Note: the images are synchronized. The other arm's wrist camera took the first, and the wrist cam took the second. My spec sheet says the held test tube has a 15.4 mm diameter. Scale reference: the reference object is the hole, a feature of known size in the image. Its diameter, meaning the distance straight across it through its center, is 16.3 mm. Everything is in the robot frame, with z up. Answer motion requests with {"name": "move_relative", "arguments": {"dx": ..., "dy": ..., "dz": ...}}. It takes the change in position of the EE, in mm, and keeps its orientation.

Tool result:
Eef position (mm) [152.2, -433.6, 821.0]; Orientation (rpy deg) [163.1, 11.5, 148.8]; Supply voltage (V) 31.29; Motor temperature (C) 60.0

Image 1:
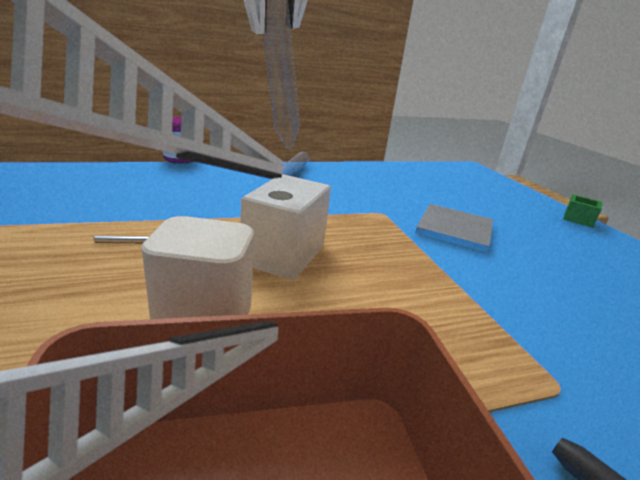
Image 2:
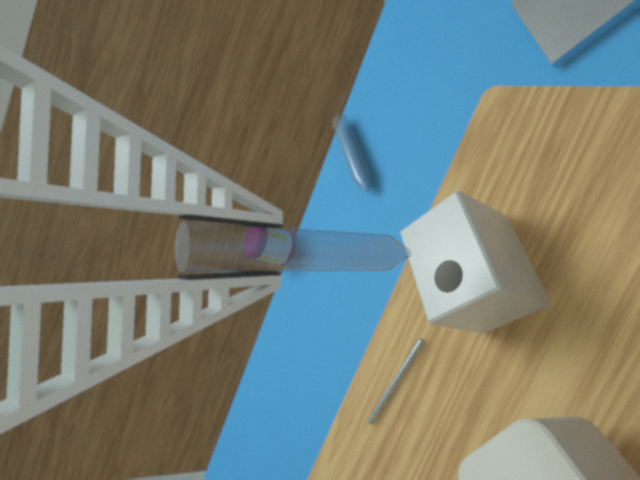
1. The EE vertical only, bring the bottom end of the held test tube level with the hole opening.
{"name": "move_relative", "arguments": {"dx": 0.0, "dy": 0.0, "dz": -30.5}}
